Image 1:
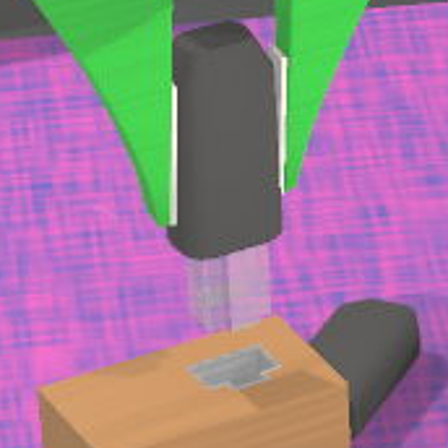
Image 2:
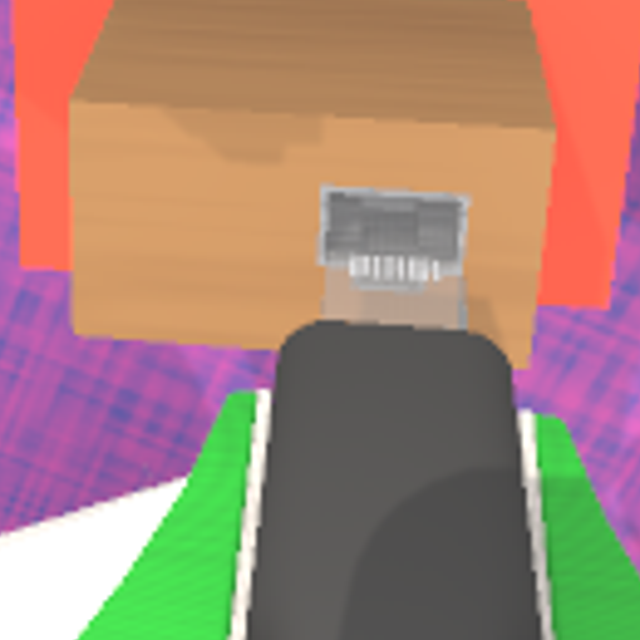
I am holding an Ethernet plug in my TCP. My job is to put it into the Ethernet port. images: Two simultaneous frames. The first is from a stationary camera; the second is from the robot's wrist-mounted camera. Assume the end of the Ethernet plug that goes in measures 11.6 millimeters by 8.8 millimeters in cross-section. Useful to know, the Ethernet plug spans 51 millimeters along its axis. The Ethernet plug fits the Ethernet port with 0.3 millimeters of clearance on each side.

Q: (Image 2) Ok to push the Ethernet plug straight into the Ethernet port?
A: Yes. It's lined up and straight, so guide it straight in.
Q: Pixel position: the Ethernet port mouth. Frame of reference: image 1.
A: (233, 367)
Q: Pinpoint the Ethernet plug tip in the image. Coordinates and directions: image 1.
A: (230, 314)
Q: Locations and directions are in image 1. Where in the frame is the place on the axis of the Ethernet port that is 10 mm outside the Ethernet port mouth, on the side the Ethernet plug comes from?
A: (230, 316)
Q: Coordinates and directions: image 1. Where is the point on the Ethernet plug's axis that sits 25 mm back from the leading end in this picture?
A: (222, 182)
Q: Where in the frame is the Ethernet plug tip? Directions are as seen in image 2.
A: (392, 288)
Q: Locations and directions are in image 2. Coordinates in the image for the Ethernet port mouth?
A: (392, 230)
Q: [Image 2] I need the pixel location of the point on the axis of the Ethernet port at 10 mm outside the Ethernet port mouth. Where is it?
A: (392, 285)
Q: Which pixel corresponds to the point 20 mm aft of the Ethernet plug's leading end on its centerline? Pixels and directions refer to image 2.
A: (391, 422)
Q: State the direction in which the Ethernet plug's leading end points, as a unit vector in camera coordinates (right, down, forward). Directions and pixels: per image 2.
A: [0.13, -0.40, 0.91]
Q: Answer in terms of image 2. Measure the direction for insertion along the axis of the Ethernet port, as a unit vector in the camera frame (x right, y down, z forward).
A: [0.13, -0.40, 0.91]
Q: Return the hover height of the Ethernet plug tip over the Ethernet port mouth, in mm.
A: 10 mm
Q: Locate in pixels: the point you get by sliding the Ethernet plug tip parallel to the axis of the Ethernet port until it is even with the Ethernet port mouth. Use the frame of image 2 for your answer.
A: (392, 231)
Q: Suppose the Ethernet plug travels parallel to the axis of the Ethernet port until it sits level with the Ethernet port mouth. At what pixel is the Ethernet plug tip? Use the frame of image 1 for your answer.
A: (233, 367)
